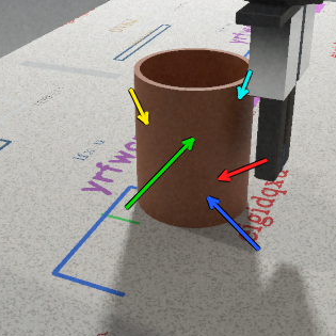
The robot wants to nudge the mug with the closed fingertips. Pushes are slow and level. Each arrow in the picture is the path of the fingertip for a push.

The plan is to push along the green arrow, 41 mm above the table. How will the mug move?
It slides along with almost no turn.
